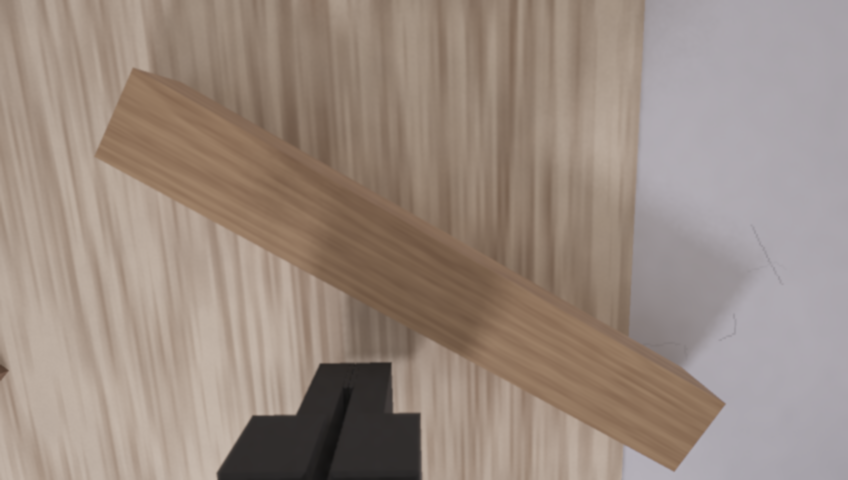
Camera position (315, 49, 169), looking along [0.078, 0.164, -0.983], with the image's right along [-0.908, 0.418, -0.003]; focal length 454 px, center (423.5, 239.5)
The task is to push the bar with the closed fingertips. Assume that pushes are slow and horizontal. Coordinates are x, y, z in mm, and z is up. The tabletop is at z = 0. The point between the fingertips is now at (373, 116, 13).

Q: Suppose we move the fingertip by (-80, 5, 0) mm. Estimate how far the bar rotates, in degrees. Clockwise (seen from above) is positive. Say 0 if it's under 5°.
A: -20

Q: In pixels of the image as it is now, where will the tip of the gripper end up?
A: (562, 314)

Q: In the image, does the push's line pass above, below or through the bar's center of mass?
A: Below it

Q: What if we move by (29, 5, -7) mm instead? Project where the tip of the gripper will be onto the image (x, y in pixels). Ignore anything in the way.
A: (300, 420)

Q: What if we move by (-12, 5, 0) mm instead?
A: (390, 388)

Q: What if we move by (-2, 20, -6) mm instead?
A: (387, 422)
